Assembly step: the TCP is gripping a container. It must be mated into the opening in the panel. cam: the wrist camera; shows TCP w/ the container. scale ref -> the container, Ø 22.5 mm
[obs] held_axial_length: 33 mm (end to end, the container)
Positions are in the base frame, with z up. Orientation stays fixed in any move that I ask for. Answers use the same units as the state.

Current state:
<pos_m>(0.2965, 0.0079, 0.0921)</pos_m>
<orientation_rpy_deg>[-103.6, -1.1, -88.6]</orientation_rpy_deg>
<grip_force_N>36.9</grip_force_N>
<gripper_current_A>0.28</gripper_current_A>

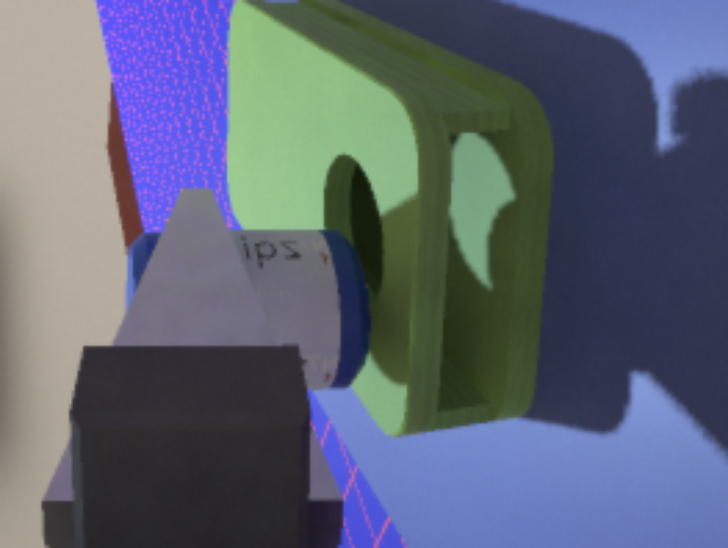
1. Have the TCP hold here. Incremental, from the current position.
(0.0000, 0.0000, 0.0000)
